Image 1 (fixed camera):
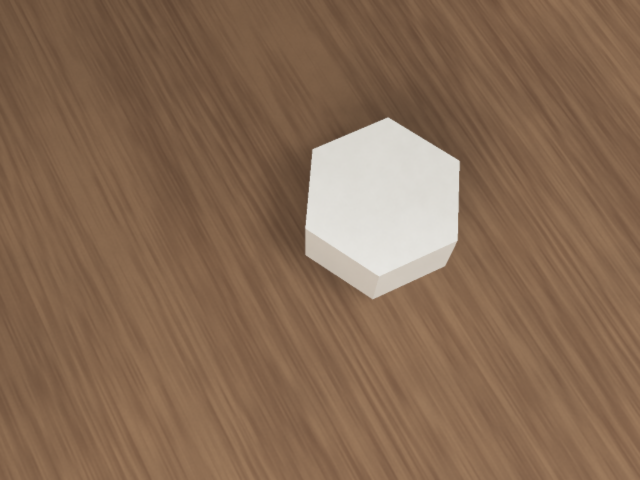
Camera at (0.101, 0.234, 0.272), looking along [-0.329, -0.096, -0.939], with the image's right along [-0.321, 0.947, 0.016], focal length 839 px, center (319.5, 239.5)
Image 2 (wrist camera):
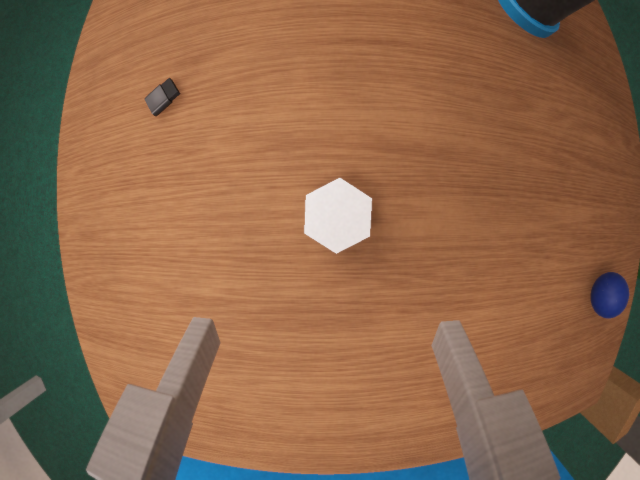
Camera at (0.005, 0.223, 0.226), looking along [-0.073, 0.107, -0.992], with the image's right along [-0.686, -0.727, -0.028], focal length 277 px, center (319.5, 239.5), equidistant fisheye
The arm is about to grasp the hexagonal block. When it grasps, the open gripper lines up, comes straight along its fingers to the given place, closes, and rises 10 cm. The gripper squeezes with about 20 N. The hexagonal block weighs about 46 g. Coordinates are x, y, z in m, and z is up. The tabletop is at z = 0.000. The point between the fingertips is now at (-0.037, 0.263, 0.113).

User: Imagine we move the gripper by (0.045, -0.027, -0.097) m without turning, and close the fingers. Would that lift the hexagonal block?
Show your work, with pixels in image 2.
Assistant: Open fingertips: (247, 214) and (379, 215)
Their height above the table: 0.016 m
Way in: clear.
The fingers overlap it by 0.013 m from their tips.
Width at the pads: 0.047 m
Once gripped, the pads press on it head-on.
Weight: about 46 g
Center of mass: (337, 215)
The pads can hold that.
Answer: Yes

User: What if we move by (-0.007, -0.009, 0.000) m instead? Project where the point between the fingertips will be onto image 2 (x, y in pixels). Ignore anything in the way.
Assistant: (352, 334)

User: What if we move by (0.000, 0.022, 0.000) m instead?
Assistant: (291, 363)

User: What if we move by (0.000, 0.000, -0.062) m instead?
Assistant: (326, 293)

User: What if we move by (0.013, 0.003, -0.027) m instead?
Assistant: (305, 301)
